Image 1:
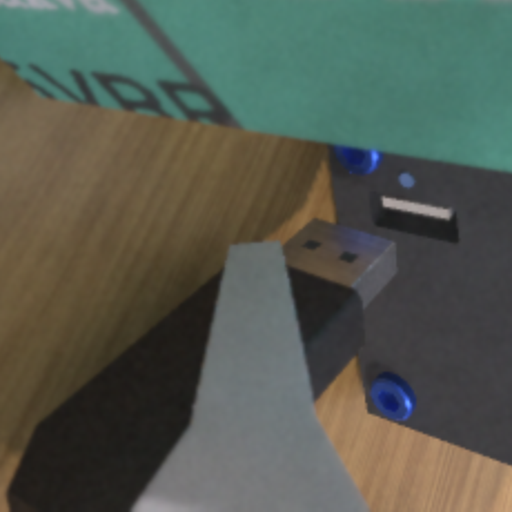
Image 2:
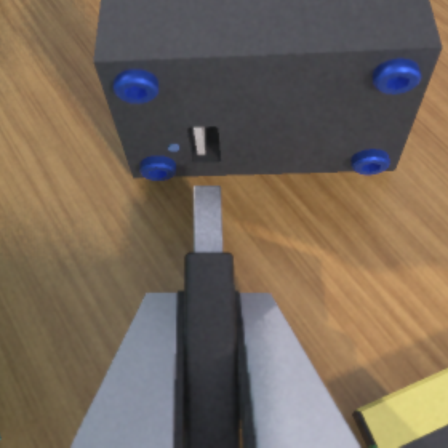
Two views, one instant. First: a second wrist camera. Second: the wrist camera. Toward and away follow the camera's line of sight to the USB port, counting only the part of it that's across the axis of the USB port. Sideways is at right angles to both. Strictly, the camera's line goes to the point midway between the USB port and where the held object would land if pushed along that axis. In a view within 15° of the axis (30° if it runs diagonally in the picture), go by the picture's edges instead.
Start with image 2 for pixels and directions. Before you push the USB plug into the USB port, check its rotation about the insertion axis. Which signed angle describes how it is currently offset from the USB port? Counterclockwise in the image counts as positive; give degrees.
-5°
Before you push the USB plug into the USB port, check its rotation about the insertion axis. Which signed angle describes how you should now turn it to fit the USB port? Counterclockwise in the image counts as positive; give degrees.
+5°
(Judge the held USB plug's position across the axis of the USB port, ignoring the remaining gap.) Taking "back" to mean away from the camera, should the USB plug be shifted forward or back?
forward
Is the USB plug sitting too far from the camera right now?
Yes
